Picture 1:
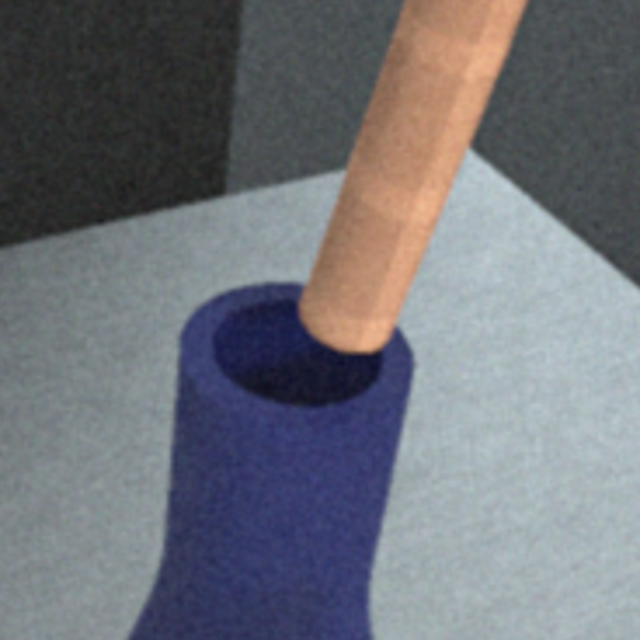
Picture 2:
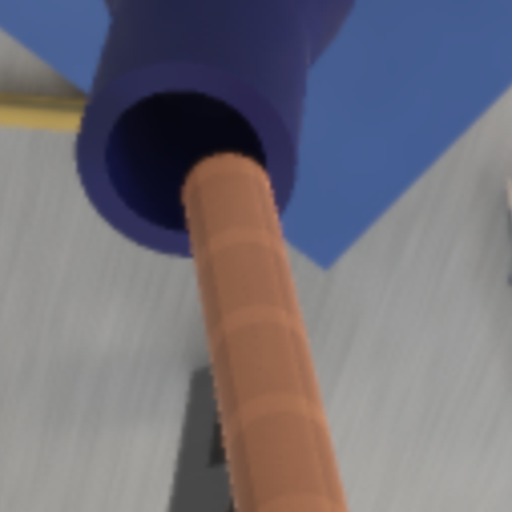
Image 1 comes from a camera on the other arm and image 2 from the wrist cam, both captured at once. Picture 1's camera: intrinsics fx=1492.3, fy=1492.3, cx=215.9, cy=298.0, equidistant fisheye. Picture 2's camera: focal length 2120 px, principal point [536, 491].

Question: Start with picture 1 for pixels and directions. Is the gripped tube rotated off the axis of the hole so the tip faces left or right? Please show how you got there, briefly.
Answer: Tip at [345, 317]
30 mm back along its center line: [437, 77]
If it were straight, that would be at [386, 53]
The difference has a component of 52.5 px right
At about 11.05 px/mm, that's 52.5 / 11.05 = 4.8 mm
Its rear end leans asin(4.8 / 30) = 9° that way, so its tip points left
Answer: left
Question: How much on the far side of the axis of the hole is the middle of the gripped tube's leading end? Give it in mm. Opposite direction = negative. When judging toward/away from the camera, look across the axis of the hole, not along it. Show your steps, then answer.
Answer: Picture 1: tip at [345, 317], hole at [297, 351]
Picture 2: tip at [227, 193], hole at [186, 163]
Let g be the gap along the axis, d the offset away from picture 1's camera, and s the offset to the right in picture 1
s ≈ 4.4 mm
In picture 1 it looks 4.0 mm out along the axis: 0.79 g + 0.61 d - 0.01 s = 4.0
In picture 2 it looks 2.3 mm out along the axis: 0.48 g - 0.56 d - 0.67 s = 2.3
Solving: g = 7.4 mm, d = -3.0 mm
Answer: -3.0
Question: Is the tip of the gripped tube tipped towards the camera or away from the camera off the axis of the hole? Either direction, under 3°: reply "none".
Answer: away
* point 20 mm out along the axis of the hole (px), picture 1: [319, 191]
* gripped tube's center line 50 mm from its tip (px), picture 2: [276, 436]
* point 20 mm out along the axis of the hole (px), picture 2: [167, 251]
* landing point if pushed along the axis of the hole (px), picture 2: [232, 162]
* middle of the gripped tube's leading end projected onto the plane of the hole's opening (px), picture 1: [336, 374]
